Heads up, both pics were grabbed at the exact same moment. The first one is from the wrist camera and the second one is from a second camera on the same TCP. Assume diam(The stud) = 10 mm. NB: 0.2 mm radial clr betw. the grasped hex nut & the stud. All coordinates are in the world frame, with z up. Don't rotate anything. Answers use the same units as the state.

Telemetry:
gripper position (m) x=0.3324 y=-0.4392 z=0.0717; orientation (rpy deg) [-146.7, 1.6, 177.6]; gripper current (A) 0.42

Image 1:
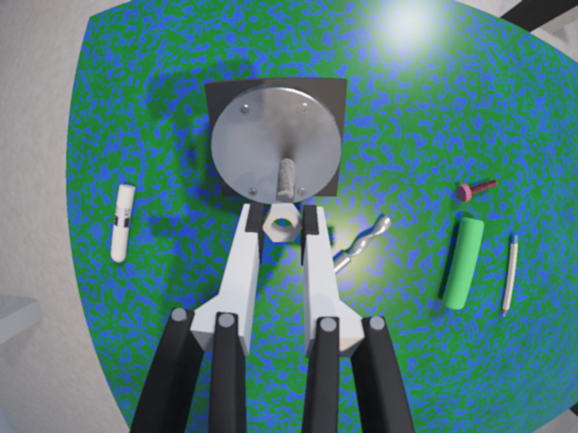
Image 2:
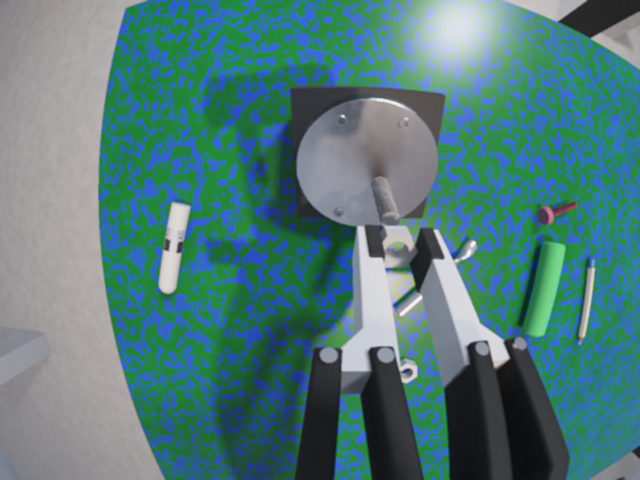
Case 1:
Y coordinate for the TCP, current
-0.4392 m
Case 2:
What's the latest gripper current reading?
0.42 A
